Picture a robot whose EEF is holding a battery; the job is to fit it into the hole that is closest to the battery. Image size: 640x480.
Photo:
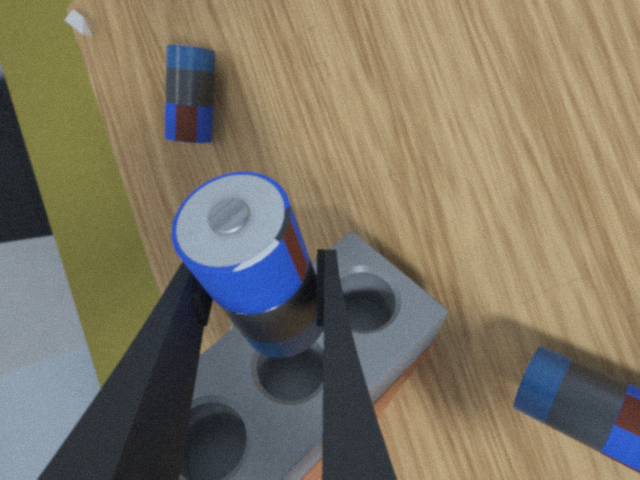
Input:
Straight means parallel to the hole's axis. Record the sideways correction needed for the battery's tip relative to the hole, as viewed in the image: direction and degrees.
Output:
Left, 9°
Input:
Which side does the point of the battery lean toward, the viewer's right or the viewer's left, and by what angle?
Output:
The viewer's right, 9°
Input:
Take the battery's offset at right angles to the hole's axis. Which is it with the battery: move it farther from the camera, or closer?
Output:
Move it farther from the camera, 1.0 mm.
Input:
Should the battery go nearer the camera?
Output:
No
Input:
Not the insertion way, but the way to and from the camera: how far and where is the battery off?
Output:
1.0 mm too close to the camera
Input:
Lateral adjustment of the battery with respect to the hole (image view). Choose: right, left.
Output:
Left
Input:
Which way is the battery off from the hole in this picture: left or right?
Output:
right
